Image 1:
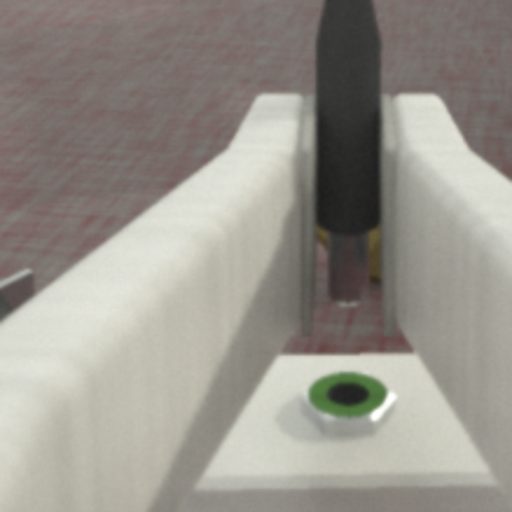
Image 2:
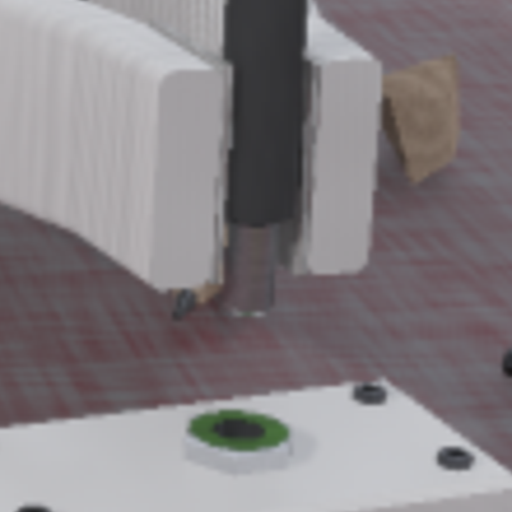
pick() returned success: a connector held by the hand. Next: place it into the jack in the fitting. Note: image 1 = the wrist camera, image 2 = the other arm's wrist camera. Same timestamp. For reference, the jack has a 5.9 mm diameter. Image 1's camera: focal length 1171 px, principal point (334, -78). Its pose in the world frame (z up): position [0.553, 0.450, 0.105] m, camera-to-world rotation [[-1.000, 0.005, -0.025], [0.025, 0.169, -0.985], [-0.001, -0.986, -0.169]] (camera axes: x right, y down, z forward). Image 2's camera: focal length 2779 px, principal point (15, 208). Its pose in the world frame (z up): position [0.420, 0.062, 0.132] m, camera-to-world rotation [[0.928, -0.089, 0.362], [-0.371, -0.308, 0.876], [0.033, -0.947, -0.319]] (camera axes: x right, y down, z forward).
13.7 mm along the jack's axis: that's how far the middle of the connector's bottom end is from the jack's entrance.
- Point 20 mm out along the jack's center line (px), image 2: (250, 253)
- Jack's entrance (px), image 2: (238, 430)
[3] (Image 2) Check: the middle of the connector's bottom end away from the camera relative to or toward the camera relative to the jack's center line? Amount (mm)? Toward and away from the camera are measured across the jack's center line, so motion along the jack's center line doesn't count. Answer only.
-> Toward, 0.1 mm
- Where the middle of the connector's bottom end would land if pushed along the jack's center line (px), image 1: (348, 393)
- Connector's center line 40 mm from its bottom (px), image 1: (348, 6)
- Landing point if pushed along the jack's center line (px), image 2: (239, 430)
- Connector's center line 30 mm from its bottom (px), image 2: (264, 34)
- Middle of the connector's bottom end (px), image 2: (246, 310)
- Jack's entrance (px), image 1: (348, 394)
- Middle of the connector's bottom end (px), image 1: (348, 299)
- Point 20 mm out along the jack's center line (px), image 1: (348, 255)
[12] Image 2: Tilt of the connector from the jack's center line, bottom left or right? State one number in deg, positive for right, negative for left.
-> 0
